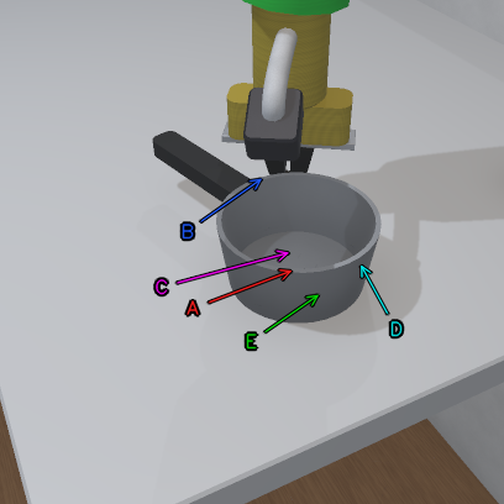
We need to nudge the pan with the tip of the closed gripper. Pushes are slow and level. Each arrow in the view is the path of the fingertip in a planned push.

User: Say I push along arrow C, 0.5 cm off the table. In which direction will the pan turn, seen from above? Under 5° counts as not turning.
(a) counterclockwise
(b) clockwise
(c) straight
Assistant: b
